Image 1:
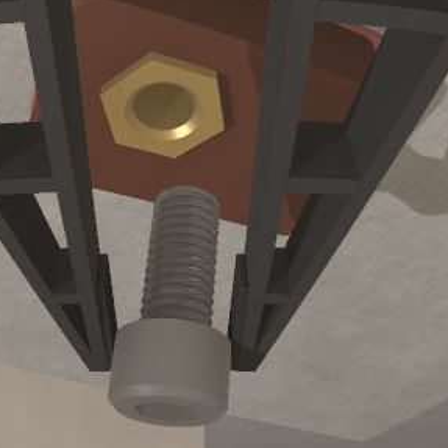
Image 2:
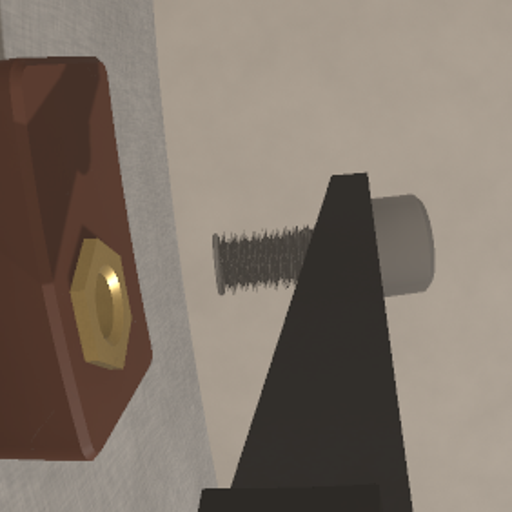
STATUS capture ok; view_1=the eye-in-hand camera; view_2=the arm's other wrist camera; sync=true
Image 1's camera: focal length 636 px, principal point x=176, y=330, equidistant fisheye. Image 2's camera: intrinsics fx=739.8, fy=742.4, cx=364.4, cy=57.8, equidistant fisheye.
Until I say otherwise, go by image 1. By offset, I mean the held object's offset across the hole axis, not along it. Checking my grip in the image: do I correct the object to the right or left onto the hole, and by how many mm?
Left, 6 mm
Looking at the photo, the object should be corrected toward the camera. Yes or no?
Yes
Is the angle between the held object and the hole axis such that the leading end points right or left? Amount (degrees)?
Right, 5 deg
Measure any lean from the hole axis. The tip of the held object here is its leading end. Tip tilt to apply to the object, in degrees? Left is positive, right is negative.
+5°
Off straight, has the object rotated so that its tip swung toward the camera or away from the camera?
Toward the camera
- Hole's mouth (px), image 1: x=163, y=112
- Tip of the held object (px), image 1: x=187, y=204
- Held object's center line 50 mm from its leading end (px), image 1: x=167, y=405
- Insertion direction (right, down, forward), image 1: [0.00, -0.86, 0.51]
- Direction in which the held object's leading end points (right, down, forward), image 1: [0.09, -0.91, 0.40]
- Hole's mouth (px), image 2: x=110, y=305
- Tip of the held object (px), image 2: x=215, y=264
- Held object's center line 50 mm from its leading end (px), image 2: x=417, y=243
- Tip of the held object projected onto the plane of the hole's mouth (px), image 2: x=108, y=273
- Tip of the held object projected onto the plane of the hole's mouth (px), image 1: x=186, y=127
